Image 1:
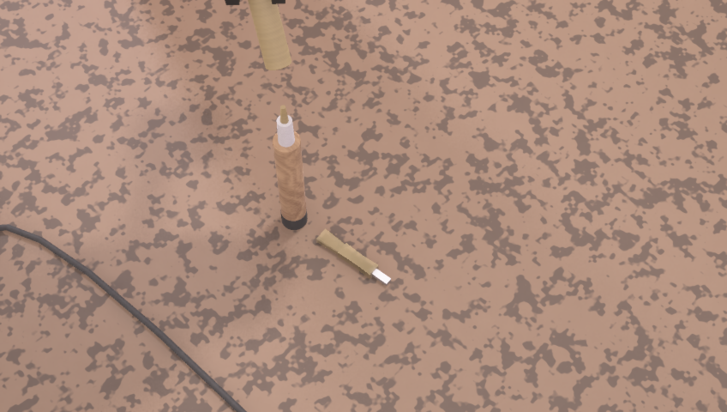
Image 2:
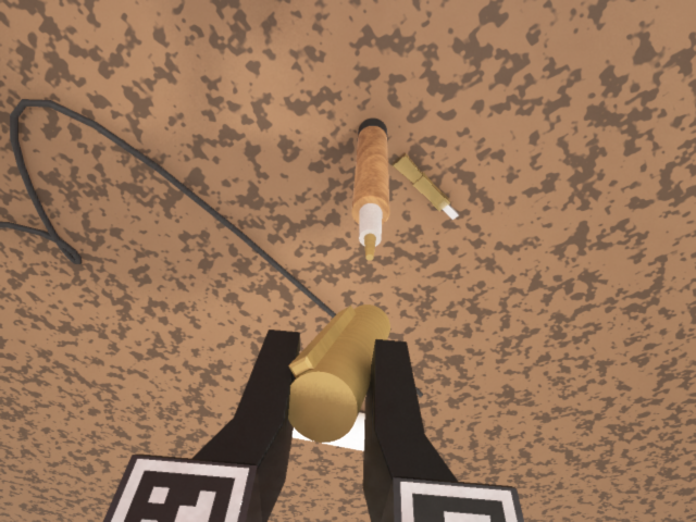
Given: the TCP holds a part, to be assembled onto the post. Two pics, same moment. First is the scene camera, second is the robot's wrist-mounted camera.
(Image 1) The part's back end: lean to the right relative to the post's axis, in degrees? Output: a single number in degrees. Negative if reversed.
-8

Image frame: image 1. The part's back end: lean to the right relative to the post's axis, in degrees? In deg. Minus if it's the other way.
-8

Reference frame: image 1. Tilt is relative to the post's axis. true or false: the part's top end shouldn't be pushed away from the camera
true

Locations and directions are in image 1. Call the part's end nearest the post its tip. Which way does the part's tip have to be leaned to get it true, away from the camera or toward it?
Away

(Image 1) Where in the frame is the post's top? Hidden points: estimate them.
(283, 107)

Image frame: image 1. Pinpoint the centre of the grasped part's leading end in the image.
(278, 65)

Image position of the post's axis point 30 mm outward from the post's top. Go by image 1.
(278, 67)

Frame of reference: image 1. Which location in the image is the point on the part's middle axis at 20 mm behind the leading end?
(268, 24)

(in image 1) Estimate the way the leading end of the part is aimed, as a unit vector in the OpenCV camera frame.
[0.20, 0.86, 0.46]

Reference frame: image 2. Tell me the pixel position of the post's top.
(369, 257)

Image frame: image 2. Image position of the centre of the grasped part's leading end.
(368, 326)

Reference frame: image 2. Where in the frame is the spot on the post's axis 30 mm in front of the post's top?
(368, 322)

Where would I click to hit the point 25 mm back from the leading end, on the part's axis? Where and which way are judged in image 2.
(351, 353)

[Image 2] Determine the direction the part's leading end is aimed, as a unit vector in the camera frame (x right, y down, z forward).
[0.18, -0.13, 0.97]

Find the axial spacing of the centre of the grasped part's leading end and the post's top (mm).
31.7

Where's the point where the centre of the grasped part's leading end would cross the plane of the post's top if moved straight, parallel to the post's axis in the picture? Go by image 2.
(369, 257)

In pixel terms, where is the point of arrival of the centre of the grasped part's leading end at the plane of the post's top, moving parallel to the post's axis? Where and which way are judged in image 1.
(283, 106)

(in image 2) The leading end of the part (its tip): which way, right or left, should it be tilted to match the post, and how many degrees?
Left, 8°

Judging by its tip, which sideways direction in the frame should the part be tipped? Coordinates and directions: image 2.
Left
